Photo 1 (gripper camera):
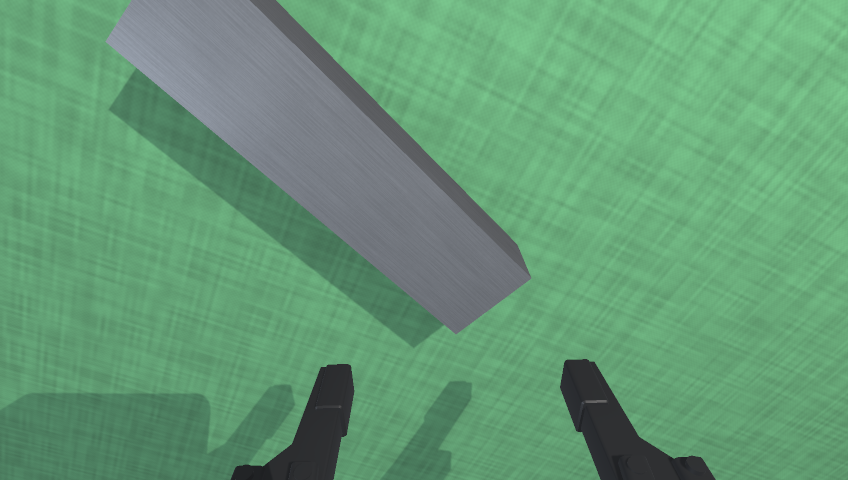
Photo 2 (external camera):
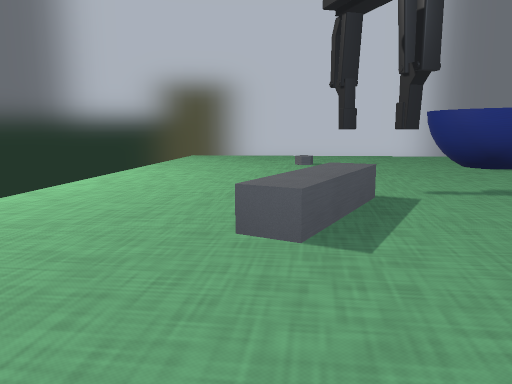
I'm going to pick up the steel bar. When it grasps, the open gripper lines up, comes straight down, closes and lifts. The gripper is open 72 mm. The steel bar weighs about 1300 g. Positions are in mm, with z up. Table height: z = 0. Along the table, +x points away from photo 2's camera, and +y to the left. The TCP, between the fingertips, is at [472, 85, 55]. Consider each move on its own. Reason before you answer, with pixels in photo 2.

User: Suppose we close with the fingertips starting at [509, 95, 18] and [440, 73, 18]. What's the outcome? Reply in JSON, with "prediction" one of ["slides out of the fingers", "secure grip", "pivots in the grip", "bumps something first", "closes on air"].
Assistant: Open fingertips: [348, 171] and [399, 181]
Their height above the table: 18 mm
Way in: clear.
The fingers overlap it by 10 mm from their tips.
They meet a corner or a slope.
That's too steep for friction to hold.
Answer: {"prediction": "slides out of the fingers"}

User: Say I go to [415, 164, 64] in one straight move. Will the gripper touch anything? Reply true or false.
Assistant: Path of the gripper's tip: [373, 129] to [277, 117]
Height above the table: 55 mm to 64 mm
Nothing is in the way.
Answer: false
